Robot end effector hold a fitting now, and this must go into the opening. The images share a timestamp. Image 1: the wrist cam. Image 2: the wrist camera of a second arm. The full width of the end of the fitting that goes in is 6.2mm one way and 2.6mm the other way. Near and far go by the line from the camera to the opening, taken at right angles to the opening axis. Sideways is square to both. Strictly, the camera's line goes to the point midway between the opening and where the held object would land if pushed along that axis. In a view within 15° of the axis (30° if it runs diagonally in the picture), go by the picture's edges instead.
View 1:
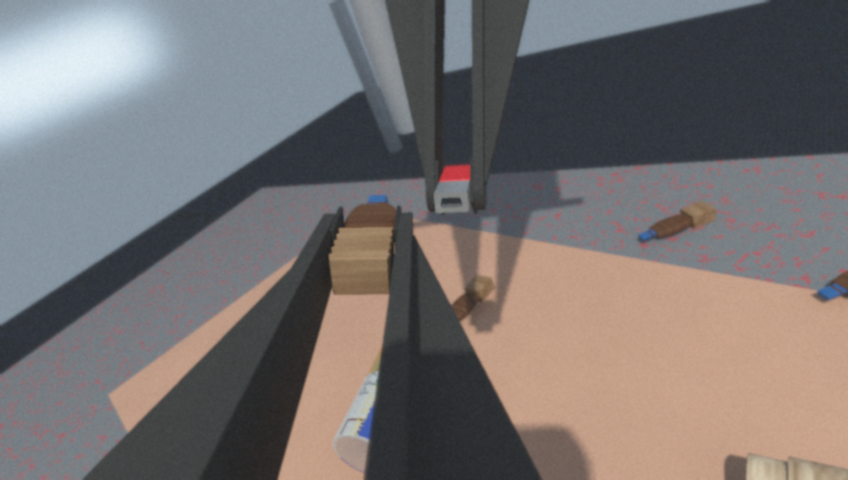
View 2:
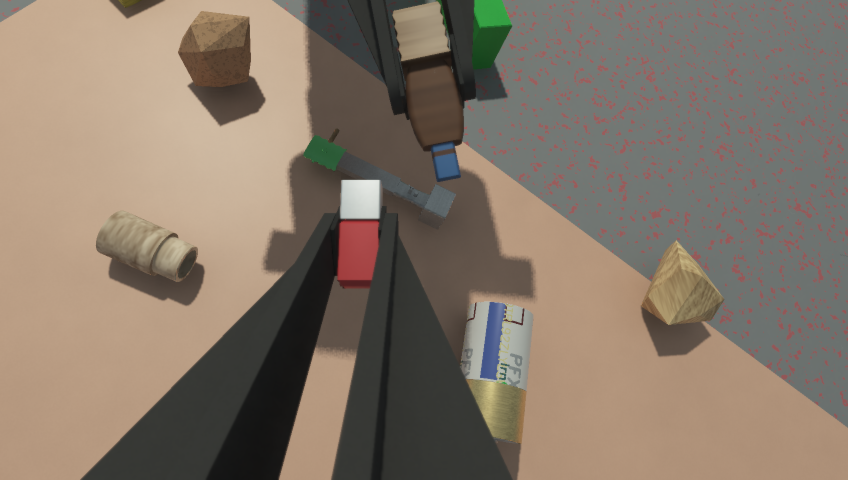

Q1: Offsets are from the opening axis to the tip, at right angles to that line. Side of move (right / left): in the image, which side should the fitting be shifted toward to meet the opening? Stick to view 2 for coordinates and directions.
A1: Left

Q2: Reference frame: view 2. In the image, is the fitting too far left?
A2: No

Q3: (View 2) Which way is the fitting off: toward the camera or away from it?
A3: Toward the camera, 3 mm.

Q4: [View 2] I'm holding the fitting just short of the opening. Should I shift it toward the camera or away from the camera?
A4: I should shift it away from the camera.

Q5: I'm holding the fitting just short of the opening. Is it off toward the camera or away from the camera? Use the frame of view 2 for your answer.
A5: It's off toward the camera.

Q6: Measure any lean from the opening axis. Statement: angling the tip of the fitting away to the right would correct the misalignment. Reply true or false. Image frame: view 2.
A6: false

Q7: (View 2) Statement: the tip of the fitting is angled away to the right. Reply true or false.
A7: true

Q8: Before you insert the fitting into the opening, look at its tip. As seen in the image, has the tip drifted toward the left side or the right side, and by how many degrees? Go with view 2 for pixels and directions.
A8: The right side, 10 degrees
